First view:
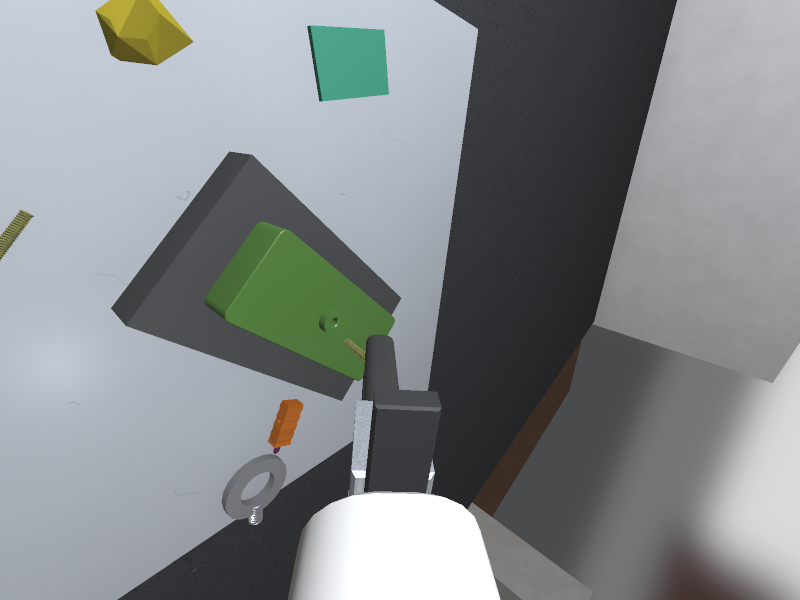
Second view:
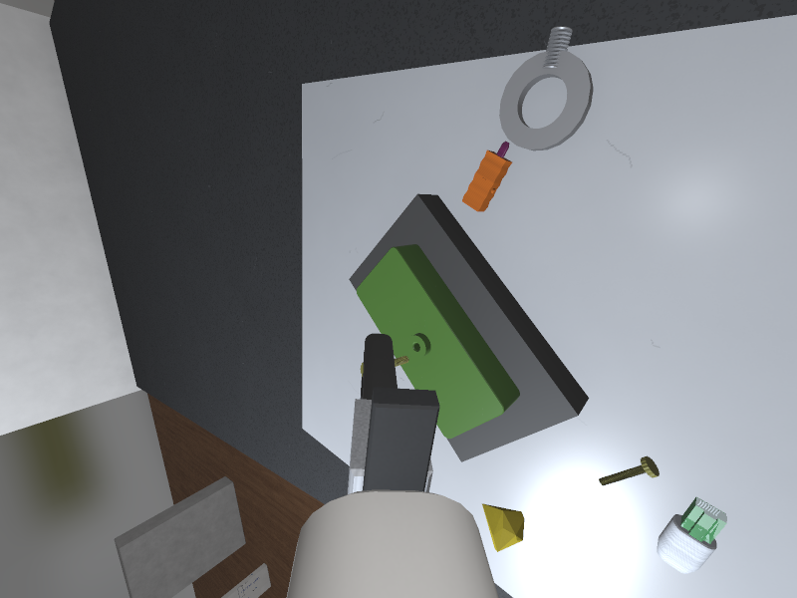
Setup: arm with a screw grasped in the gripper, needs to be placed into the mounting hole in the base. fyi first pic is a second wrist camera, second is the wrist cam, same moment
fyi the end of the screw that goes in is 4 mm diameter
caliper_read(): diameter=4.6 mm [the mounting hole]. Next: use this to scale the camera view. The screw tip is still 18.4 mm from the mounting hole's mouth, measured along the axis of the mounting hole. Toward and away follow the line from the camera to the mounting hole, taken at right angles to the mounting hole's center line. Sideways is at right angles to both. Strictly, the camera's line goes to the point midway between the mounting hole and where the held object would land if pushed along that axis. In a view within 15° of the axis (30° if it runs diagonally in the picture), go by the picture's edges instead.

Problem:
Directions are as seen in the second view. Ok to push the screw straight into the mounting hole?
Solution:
No. Tilt the screw's rear end 6° toward the bottom of the picture and 6° away from the viewer, pivoting on its tip. Shift the screw 0.0036 m toward the top of the picture and 0.0064 m away from the viewer. Then slide it straight in.
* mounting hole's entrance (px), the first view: (334, 322)
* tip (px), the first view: (346, 341)
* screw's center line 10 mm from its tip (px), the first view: (359, 352)
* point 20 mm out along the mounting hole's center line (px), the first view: (359, 336)
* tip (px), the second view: (406, 359)
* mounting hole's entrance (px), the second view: (416, 346)
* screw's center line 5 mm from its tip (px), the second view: (400, 361)
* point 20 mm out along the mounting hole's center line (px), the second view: (393, 357)
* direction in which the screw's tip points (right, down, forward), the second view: [0.61, -0.04, 0.79]
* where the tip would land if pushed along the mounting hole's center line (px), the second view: (426, 348)
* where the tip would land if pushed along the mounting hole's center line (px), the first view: (323, 328)
